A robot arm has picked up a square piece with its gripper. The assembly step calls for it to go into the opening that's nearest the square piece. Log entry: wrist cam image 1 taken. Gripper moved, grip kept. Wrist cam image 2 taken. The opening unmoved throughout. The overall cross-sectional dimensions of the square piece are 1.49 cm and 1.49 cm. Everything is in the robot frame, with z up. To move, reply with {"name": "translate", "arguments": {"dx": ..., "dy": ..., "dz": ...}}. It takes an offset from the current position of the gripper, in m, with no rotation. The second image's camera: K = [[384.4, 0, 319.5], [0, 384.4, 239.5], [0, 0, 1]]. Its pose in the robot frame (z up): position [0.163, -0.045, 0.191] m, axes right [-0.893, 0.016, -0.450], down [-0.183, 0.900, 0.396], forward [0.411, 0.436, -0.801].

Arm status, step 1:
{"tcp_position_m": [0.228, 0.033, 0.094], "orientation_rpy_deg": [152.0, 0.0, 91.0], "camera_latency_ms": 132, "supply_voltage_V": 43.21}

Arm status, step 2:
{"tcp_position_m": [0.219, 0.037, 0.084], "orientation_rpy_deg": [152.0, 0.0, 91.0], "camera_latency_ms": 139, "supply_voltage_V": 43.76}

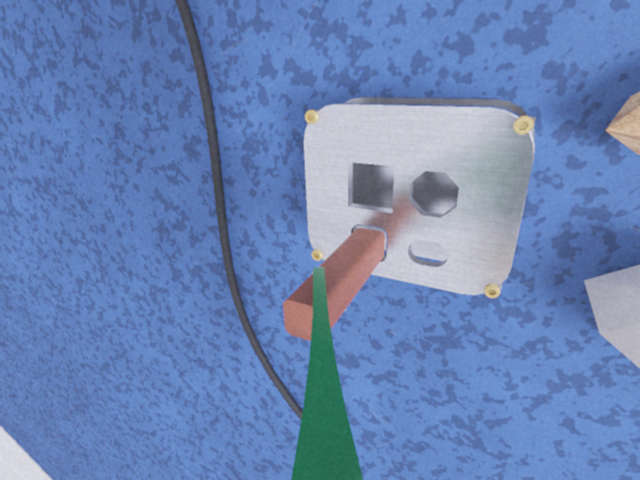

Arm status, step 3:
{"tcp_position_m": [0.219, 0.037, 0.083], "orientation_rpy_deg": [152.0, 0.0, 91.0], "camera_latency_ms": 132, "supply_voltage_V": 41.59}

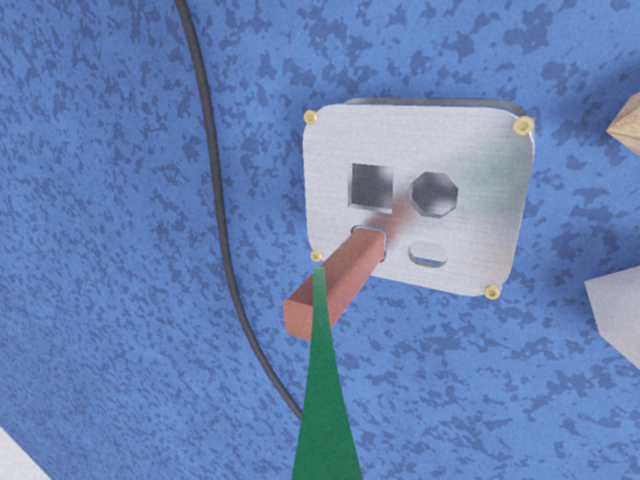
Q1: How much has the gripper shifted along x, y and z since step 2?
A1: [0.000, 0.000, -0.001]
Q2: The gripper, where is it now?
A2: [0.219, 0.037, 0.083]
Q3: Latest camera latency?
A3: 132 ms
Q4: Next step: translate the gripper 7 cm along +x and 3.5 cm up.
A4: {"name": "translate", "arguments": {"dx": 0.070, "dy": 0.000, "dz": 0.035}}
